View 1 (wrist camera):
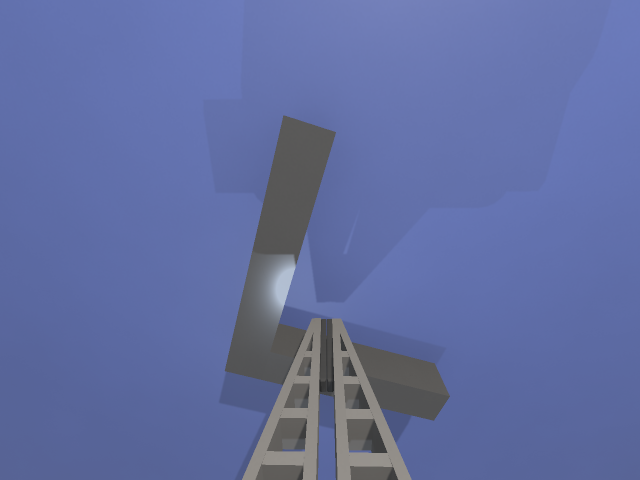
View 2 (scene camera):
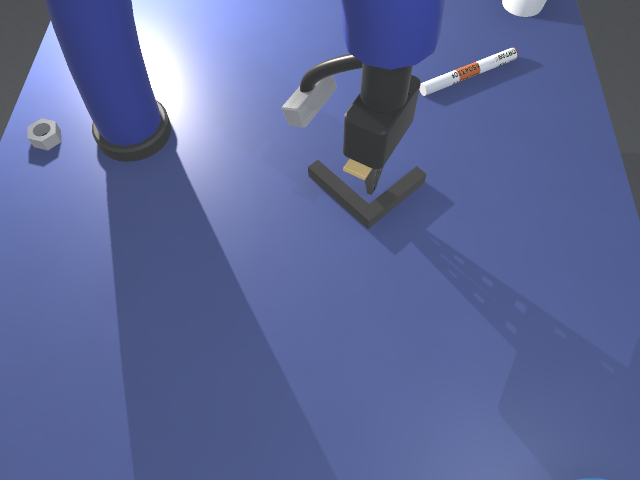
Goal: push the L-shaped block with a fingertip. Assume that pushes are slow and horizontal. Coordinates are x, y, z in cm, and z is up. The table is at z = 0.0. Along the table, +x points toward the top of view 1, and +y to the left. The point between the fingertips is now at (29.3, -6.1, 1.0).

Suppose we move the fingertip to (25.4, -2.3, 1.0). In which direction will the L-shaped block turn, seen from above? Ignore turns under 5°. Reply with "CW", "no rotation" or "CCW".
CW

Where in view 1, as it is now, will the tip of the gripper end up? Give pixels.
(242, 393)
